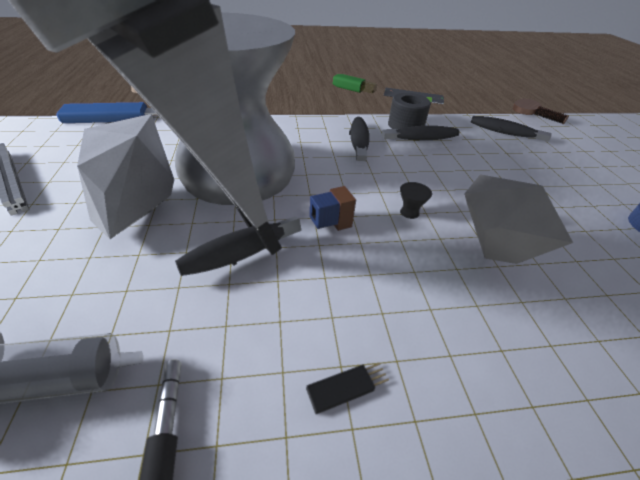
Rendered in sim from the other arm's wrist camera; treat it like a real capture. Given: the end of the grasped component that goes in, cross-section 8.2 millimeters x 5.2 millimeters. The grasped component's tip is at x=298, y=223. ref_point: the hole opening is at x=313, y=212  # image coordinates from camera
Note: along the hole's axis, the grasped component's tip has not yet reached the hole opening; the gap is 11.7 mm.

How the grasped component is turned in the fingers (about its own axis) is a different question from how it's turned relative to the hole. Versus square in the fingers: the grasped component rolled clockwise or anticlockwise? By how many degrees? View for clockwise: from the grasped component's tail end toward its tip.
Can't tell exactly from this view: probably between 3.0° clockwise and 31.0° anticlockwise. I'd look again from closer, or from another side.
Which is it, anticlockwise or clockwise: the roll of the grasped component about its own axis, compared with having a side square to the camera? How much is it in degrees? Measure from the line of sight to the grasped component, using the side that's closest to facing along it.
Can't tell exactly from this view: somewhere between 34.0° clockwise and 1.0° anticlockwise. I'd look again from closer, or from another side.
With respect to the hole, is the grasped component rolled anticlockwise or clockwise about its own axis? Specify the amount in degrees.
Can't tell exactly from this view: probably between 3.0° anticlockwise and 38.0° anticlockwise. A closer look or another angle would help.
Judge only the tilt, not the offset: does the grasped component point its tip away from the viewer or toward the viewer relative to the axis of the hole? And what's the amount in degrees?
8.6° away
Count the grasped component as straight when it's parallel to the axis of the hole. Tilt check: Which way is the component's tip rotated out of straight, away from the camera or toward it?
The tip is rotated 8.6° away from the camera.
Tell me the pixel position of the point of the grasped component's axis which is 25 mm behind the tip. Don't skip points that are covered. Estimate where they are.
x=260, y=237
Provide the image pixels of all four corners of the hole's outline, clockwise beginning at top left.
x=312, y=204, x=316, y=209, x=315, y=221, x=311, y=215
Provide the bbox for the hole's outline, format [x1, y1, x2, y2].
[311, 204, 316, 221]
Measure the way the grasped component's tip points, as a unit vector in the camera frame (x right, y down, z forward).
[0.82, -0.34, 0.45]
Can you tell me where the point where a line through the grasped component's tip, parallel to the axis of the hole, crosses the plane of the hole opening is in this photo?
x=316, y=218
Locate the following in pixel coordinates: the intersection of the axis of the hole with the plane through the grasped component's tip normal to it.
x=295, y=217
